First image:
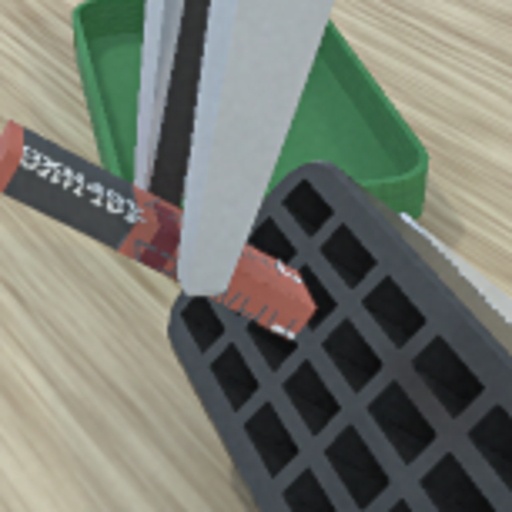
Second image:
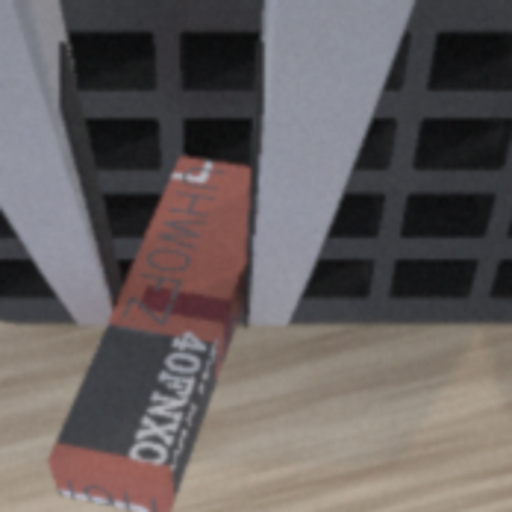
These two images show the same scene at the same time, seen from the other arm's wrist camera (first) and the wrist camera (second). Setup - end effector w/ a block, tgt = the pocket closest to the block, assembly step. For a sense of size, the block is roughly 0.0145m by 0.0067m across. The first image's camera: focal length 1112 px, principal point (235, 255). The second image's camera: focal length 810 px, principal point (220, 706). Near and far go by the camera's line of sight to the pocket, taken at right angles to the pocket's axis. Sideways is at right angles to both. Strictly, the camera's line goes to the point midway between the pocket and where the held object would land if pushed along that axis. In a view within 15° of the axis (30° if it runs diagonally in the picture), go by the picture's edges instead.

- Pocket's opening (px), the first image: (351, 354)
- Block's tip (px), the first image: (295, 304)
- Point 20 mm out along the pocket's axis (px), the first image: (280, 309)
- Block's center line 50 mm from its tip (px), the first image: (32, 168)
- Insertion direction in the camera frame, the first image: [0.66, 0.43, 0.61]
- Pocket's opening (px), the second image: (230, 144)
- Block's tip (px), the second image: (228, 187)
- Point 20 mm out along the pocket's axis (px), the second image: (230, 209)
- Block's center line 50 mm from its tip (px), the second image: (124, 452)
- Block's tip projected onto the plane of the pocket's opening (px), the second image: (227, 130)
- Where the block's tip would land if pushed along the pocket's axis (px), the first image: (358, 345)
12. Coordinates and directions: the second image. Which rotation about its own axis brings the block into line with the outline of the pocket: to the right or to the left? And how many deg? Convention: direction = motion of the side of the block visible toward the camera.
0°
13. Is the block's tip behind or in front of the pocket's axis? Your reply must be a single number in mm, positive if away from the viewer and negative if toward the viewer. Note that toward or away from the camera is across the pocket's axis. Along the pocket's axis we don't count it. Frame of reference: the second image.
-2.0
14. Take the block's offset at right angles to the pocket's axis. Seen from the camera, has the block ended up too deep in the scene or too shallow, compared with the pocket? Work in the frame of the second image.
Too shallow
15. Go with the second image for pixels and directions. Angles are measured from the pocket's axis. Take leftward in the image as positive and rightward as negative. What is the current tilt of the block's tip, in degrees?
-15°
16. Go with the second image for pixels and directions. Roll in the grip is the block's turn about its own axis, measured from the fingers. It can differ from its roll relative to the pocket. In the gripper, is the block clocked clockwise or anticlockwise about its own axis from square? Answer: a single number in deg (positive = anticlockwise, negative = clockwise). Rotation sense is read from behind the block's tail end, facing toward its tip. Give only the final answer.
+1
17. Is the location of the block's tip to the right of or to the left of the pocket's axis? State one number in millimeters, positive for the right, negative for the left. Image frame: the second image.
-0.3
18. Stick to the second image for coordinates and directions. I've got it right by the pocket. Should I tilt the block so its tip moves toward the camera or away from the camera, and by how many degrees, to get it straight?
Tip away from the camera, 9°
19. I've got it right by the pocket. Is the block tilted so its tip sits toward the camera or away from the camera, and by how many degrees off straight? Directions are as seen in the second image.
Tip toward the camera, 9°
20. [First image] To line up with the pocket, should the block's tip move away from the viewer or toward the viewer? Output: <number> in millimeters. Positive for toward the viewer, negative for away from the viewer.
-0.2
